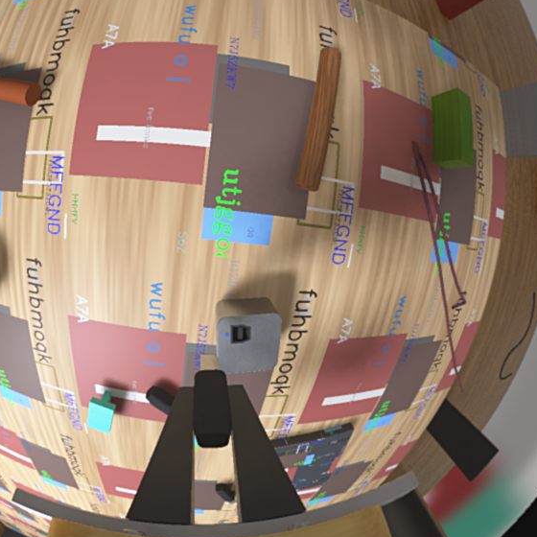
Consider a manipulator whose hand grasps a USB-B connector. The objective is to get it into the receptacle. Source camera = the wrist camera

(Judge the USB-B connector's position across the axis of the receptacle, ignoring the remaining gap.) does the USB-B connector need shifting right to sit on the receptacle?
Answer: yes
